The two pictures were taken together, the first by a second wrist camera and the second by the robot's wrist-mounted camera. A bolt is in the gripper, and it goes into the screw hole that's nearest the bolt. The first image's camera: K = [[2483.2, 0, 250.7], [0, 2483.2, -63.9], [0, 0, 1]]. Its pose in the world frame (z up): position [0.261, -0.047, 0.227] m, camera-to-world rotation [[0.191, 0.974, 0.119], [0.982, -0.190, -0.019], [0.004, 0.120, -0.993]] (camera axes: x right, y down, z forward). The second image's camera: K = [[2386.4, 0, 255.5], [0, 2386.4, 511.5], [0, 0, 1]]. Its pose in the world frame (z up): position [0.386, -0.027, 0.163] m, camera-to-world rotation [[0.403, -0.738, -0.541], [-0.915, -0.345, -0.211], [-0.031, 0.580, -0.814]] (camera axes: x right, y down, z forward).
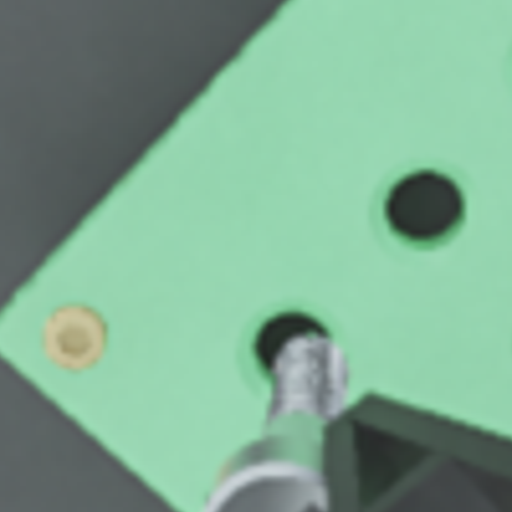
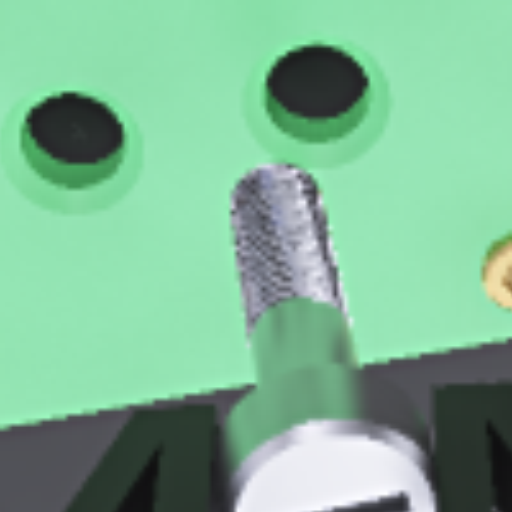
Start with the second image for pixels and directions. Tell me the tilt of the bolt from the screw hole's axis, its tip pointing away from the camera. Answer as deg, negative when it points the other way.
0
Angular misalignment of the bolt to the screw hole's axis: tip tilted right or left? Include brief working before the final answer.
Tip at (275, 202)
30 mm back along its center line: (326, 476)
If it were straight, that would be at (261, 476)
The difference has a component of 65.4 px right
At about 19.28 px/mm, that's 65.4 / 19.28 = 3.4 mm
Its back end leans asin(3.4 / 30) = 7° that way, so its tip points left
Final answer: left
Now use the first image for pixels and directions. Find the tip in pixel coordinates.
(313, 369)
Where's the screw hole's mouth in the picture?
(293, 354)
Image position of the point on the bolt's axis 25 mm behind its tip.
(290, 493)
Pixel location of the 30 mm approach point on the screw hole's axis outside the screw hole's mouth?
(301, 471)
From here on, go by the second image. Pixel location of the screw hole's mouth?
(316, 103)
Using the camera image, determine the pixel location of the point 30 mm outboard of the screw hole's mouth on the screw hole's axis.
(311, 340)
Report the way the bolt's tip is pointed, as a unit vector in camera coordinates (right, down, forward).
[-0.08, -0.58, 0.81]
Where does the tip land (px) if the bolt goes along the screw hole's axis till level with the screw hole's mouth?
(279, 117)
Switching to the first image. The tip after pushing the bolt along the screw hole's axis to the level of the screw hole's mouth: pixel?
(309, 329)
